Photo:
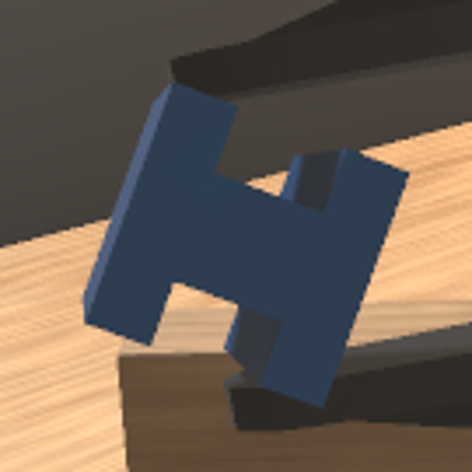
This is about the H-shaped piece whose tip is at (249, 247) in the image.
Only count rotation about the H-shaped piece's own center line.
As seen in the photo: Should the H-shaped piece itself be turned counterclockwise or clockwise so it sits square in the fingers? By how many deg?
counterclockwise, 30°

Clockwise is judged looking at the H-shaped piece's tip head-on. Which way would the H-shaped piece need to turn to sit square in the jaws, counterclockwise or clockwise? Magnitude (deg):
counterclockwise, 30°
